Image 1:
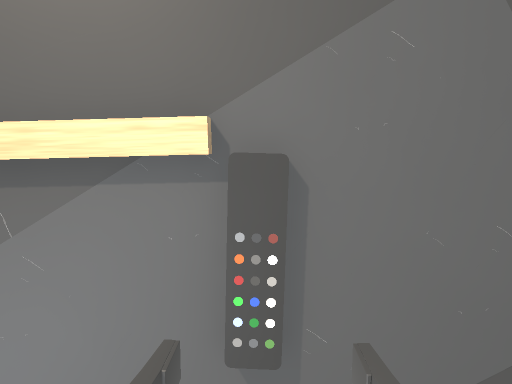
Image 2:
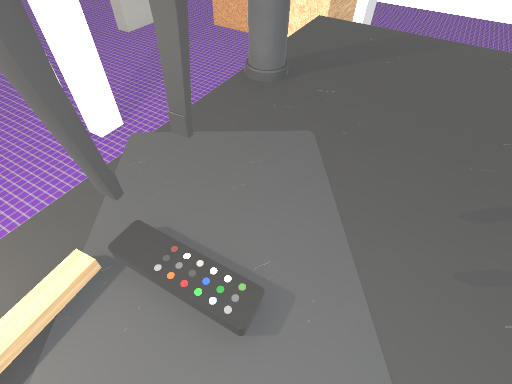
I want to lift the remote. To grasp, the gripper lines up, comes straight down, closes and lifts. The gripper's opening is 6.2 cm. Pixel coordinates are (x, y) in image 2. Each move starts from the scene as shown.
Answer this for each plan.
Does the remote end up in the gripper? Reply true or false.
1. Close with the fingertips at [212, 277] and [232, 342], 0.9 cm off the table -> false
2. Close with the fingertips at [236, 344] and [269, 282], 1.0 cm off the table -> true
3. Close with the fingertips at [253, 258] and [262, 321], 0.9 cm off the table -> false
